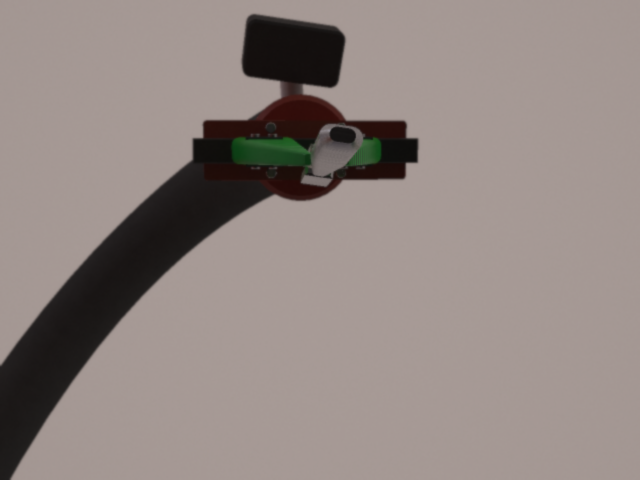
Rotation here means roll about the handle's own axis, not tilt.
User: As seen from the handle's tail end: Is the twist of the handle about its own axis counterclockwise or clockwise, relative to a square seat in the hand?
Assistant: Counterclockwise
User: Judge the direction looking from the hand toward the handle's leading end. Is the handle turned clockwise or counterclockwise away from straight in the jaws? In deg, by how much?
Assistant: 8 degrees counterclockwise
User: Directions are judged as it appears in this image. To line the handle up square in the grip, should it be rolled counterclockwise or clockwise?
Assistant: Counterclockwise
